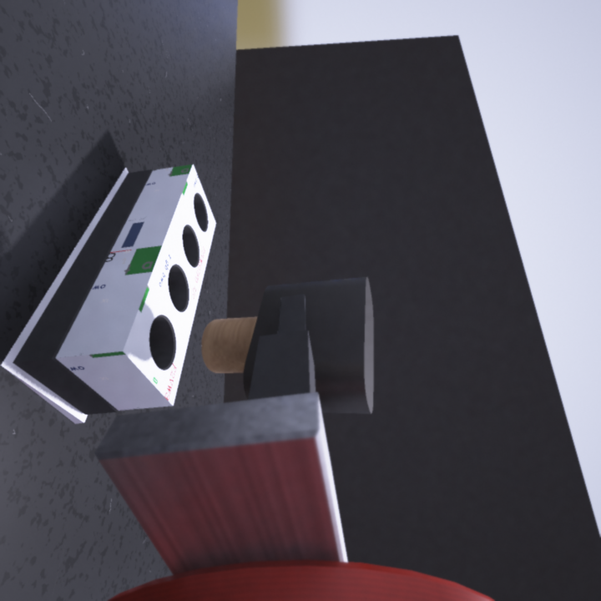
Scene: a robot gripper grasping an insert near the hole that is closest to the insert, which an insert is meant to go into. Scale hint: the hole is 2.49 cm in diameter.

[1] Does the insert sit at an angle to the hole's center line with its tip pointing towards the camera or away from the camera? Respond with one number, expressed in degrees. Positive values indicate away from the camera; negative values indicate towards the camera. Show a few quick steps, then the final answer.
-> If it were straight, the insert would be seen about 71° from end-on
It's seen about 60° from end-on
Its rear end leans 71 - 60 = 11° towards the camera, so its tip points away from the camera
Answer: 11
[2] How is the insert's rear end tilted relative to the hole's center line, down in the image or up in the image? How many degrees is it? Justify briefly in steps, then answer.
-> Tip at [215, 346]
50 mm back along its center line: [320, 342]
If it were straight, that would be at [322, 335]
The difference has a component of 6.2 px down in the image
At about 2.3 px/mm, that's 6.2 / 2.3 = 2.7 mm
Its rear end leans asin(2.7 / 50) = 3° that way, so its tip points up in the image
Answer: 3° down
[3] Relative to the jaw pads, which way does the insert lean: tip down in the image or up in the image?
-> down
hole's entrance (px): [163, 342]
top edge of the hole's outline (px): [162, 316]
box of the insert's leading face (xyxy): [201, 320, 227, 371]
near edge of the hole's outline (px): [150, 343]
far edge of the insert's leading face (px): [227, 344]
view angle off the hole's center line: 63°
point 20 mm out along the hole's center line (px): [204, 338]
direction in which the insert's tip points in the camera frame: [-0.96, 0.07, 0.28]
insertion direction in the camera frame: [-0.99, 0.11, 0.09]
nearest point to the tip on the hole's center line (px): [216, 336]
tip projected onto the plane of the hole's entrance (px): [162, 351]
